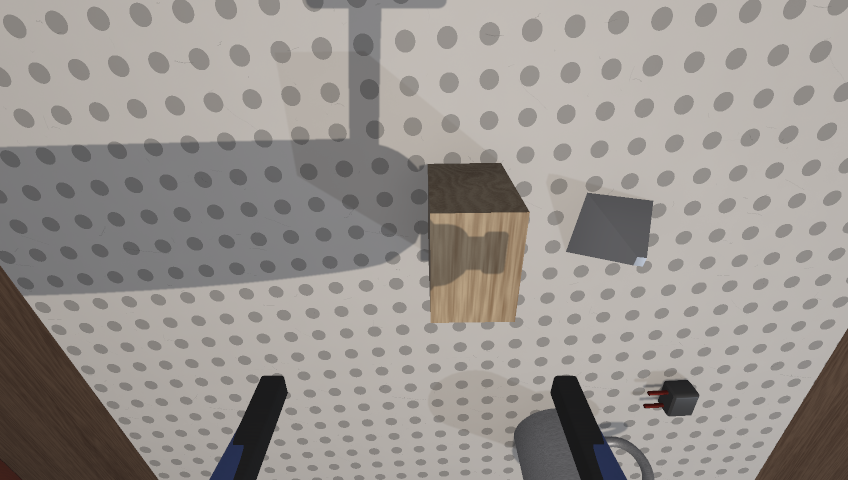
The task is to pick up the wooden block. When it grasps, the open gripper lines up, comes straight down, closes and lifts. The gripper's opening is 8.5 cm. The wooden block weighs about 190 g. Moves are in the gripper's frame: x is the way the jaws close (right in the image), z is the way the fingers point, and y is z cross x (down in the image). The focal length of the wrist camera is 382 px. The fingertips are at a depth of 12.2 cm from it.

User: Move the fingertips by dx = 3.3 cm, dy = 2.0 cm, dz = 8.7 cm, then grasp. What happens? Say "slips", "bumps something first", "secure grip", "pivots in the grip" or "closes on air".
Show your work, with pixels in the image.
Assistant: Open fingertips: [402, 278] and [558, 279]
Their height above the table: 9.1 cm
Way in: clear.
Between the pads: nothing. They close 0.9 cm short of it.
Answer: closes on air
